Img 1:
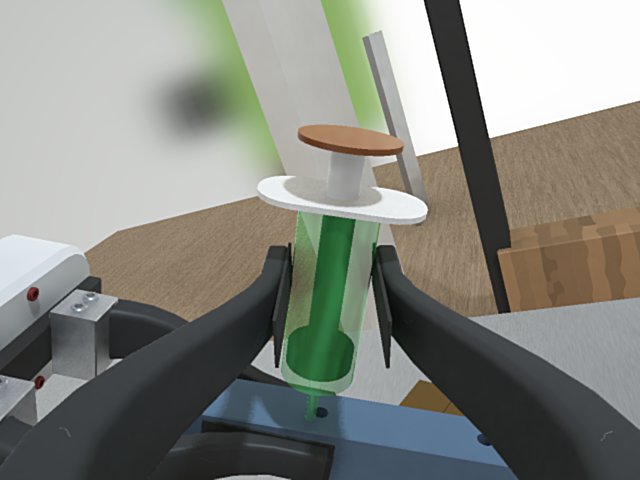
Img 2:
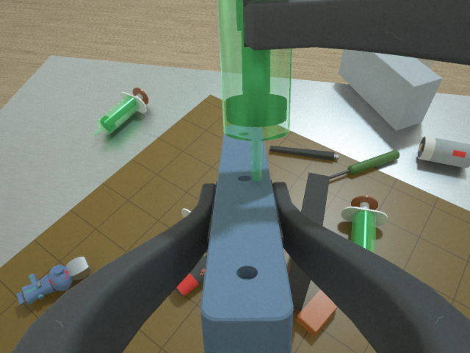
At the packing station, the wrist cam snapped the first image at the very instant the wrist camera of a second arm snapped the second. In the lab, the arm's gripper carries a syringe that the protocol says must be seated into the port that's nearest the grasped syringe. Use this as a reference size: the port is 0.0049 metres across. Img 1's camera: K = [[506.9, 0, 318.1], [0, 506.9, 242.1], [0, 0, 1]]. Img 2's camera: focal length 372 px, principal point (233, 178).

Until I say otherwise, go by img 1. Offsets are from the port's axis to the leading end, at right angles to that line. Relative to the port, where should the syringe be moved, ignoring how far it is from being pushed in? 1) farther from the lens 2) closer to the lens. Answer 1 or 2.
1
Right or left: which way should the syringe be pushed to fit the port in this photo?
It should be pushed to the right.
